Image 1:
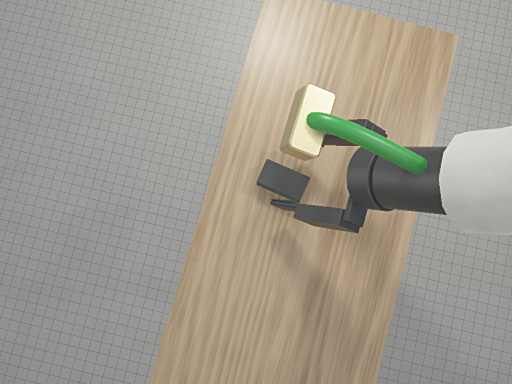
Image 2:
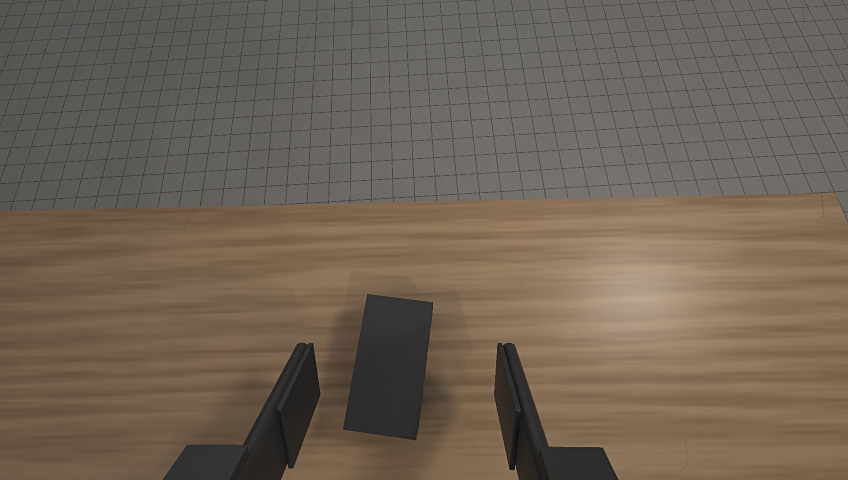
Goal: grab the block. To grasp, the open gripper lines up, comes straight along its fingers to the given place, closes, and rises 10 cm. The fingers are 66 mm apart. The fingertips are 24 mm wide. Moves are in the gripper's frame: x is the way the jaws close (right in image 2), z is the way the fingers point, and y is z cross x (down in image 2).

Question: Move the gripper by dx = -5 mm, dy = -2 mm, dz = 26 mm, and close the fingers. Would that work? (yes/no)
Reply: yes
